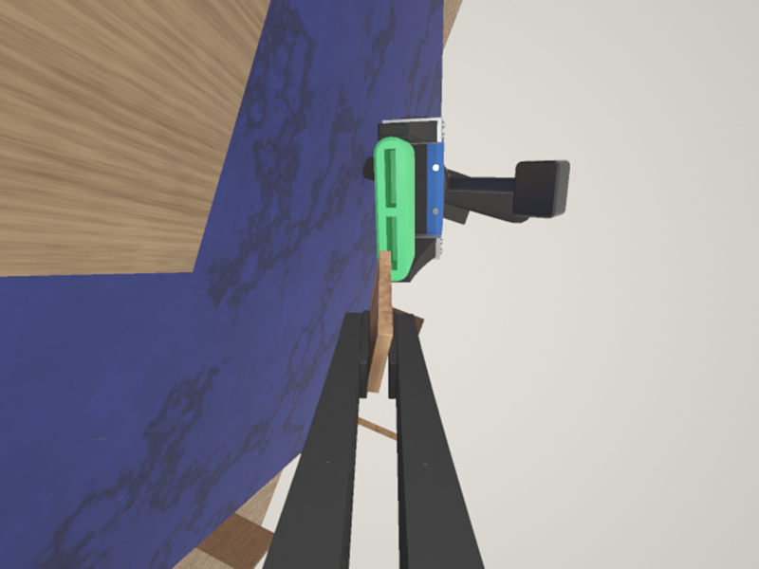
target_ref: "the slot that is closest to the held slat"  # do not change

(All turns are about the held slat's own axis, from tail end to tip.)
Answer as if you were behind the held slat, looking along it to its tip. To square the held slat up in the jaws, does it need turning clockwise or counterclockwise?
Counterclockwise
